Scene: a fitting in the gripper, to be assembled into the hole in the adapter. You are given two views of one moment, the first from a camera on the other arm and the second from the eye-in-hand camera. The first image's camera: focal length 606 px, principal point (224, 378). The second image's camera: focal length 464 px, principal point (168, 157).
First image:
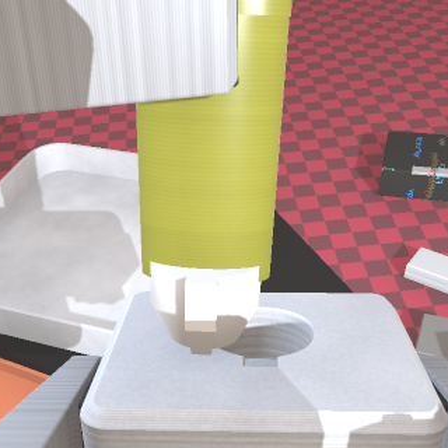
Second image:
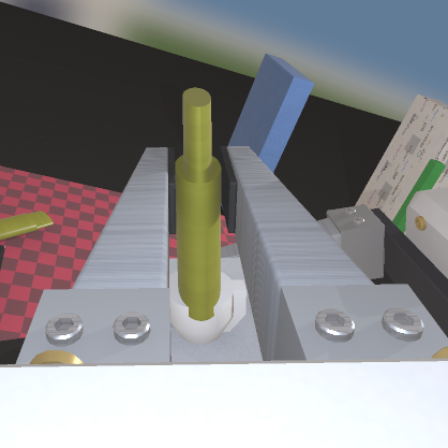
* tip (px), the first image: (204, 332)
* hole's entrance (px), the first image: (260, 330)
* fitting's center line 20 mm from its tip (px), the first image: (206, 231)
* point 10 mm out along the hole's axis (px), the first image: (261, 282)
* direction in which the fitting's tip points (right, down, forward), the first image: [-0.03, 0.86, 0.51]
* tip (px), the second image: (199, 328)
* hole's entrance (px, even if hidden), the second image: (189, 306)
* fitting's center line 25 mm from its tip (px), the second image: (198, 257)
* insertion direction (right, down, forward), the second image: [0.02, 0.93, 0.37]
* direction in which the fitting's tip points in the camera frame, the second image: [0.03, 0.94, 0.34]
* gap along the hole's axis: 0.7 mm
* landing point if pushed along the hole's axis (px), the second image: (199, 330)
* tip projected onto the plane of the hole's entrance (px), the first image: (204, 335)
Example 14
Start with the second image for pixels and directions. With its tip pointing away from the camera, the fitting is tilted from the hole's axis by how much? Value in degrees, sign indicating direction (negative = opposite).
-2
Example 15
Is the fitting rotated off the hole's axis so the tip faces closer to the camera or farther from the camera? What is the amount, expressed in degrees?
2° closer
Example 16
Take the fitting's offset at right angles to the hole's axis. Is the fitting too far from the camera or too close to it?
Too close to the camera, by 10.7 mm.
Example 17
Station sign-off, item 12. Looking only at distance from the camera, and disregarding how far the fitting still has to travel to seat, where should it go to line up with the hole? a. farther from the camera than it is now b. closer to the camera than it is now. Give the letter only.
a
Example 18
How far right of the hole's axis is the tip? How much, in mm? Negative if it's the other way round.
3.3
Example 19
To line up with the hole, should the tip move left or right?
left
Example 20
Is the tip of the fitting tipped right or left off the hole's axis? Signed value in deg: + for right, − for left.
1
